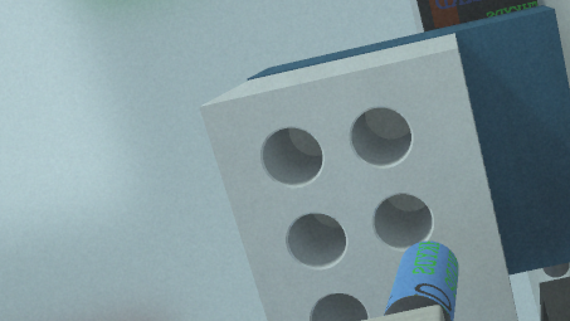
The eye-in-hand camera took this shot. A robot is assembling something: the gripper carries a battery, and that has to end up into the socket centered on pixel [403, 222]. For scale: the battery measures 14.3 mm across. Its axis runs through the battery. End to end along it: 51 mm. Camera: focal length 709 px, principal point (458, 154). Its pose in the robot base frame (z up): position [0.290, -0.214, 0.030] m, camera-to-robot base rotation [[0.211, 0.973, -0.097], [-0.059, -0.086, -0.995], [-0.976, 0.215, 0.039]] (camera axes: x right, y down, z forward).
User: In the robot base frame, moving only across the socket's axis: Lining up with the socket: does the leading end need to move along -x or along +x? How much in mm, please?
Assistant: -x, 7.0 mm

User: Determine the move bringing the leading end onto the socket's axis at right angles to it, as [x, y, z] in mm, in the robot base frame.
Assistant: [-7.0, 2.5, 5.6]

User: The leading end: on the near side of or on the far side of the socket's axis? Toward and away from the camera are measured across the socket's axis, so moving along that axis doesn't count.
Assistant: far side

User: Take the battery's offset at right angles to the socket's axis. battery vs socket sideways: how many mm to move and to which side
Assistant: 7.8 mm, left

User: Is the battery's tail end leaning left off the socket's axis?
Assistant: yes

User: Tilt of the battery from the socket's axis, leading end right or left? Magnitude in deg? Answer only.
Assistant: right, 3.4°

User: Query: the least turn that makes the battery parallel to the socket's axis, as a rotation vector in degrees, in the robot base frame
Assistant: [-3, 1, 0]

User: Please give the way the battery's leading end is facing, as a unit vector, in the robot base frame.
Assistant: [-0.33, -0.94, -0.06]

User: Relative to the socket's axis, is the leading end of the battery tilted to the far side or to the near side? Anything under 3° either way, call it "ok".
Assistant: ok
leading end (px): (429, 268)
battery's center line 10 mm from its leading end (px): (425, 286)
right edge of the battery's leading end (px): (458, 272)
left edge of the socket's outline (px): (374, 219)
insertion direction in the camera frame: [-0.02, -0.25, 0.97]
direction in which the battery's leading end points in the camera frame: [0.04, -0.25, 0.97]
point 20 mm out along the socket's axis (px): (398, 251)
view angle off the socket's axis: 20.0°
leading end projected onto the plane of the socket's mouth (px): (430, 244)
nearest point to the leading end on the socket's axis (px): (399, 244)
